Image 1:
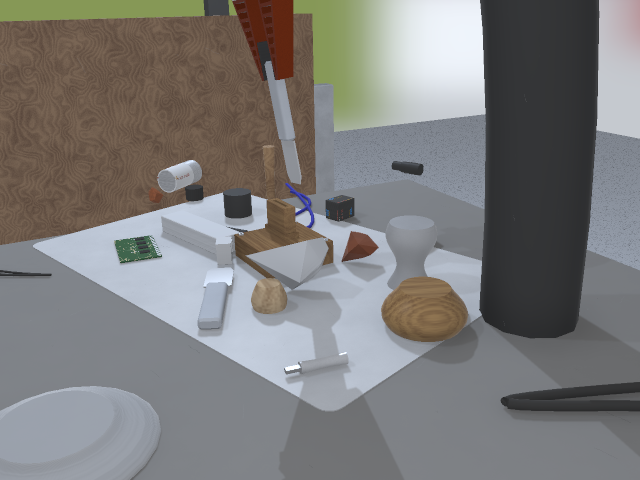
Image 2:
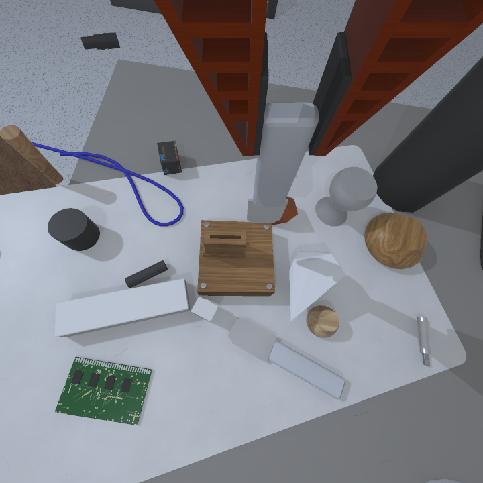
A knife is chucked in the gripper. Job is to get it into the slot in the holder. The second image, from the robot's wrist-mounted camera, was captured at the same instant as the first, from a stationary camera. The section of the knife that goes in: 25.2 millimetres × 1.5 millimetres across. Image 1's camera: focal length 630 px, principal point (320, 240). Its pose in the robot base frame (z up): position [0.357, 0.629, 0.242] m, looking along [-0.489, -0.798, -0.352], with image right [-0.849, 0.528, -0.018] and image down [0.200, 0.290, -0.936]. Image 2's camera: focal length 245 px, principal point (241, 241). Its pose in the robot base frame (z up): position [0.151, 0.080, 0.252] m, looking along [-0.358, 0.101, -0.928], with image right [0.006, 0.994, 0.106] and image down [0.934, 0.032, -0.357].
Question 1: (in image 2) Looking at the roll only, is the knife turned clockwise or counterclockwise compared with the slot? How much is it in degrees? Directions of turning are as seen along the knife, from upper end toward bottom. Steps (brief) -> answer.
Across its bottom, its midline runs from (251, 222) to (273, 222)
Matched to the slot, that would run from (251, 222) to (273, 222)
So it's rolled about 0°
Answer: 0°

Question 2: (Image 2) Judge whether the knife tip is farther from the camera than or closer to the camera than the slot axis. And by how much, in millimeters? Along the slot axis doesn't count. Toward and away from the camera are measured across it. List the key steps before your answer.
Image 2: bottom at (262, 222), slot at (225, 237)
Image 1: bottom at (295, 183), slot at (280, 203)
Let g be the gap along the axis, d the offset away from image 2's camera, and s the offset to the right in image 2
s ≈ 26.3 mm
In image 2 it looks 15.2 mm out along the axis: 0.38 g + 0.91 d - 0.15 s = 15.2
In image 1 it looks 18.7 mm out along the axis: 0.96 g + 0.07 d - 0.29 s = 18.7
Solving: g = 26.7 mm, d = 9.9 mm
Answer: Farther, 9.9 mm

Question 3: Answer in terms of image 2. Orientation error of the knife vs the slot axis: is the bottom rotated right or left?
Right

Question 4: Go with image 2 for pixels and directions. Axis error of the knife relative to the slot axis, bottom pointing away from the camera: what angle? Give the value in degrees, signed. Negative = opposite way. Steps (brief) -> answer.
Bottom at (262, 222)
50 mm back along its center line: (269, 194)
If it were straight, that would be at (278, 186)
The difference has a component of 9.9 px closer to the camera
At about 1.41 px/mm, that's 9.9 / 1.41 = 7.0 mm
Its upper end leans asin(7.0 / 50) = 8° that way, so its bottom points farther from the camera
Answer: +8
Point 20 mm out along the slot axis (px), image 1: (279, 184)
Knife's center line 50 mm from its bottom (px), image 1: (286, 132)
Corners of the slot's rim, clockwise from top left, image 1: (272, 200), (275, 199), (288, 206), (285, 206)
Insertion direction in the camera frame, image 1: [0.02, 0.94, 0.35]
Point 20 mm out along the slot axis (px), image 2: (226, 227)
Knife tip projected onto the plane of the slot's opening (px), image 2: (257, 235)
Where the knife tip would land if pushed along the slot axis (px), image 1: (296, 209)

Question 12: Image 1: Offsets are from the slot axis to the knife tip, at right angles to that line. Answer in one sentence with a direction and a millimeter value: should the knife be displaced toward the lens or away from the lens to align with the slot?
It should be displaced 23.2 mm away from the lens.

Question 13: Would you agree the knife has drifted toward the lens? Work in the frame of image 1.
Yes
